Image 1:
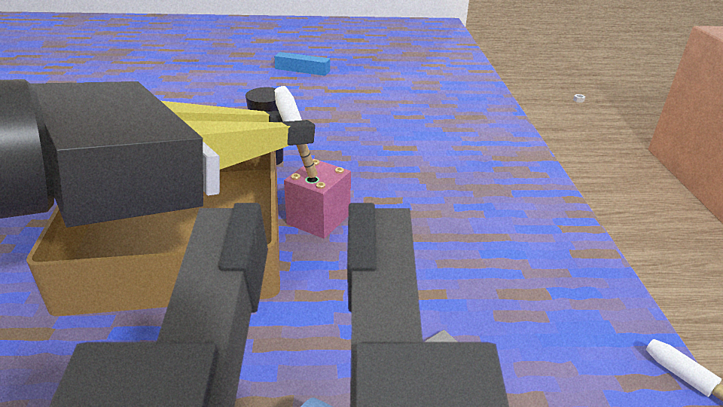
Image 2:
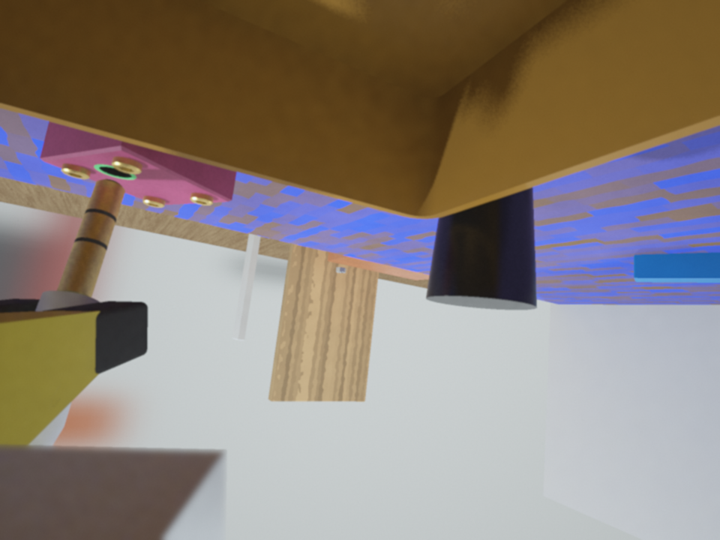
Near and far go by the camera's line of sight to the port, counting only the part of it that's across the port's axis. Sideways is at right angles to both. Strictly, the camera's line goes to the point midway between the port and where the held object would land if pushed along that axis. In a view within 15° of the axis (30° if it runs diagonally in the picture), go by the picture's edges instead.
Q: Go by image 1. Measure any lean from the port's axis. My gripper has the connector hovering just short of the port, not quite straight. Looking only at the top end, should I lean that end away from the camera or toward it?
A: Away from the camera.

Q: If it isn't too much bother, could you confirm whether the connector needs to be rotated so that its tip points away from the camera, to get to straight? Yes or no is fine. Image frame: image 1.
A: No

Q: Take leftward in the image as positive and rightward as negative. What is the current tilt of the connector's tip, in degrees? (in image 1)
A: -16°

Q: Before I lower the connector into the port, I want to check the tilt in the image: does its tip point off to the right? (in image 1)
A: Yes
